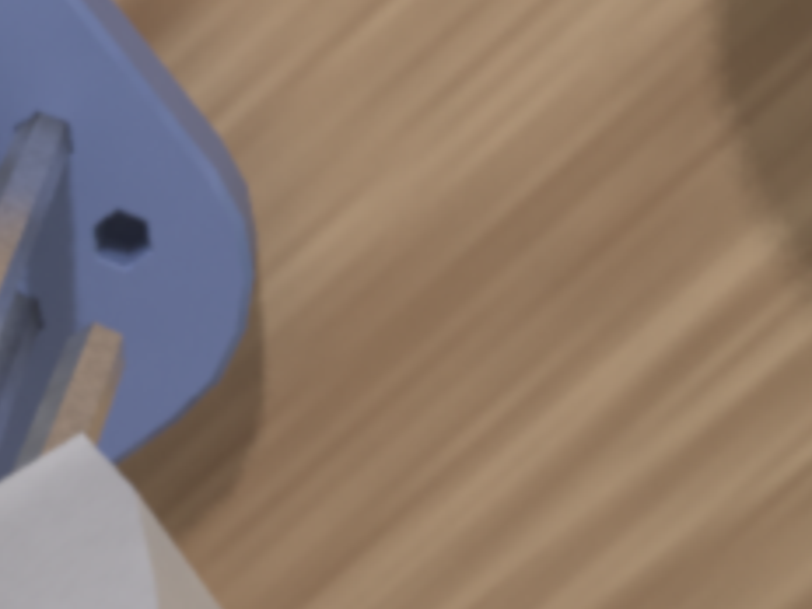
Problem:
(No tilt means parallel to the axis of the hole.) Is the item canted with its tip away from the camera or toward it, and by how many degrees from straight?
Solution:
Tip toward the camera, 3°
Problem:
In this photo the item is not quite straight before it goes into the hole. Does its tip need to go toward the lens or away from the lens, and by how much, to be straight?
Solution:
Away from the lens, 3°
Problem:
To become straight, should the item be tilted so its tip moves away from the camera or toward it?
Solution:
It should be tilted so its tip moves away from the camera.
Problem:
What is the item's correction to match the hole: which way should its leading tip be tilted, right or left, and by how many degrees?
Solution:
Left, 2 degrees
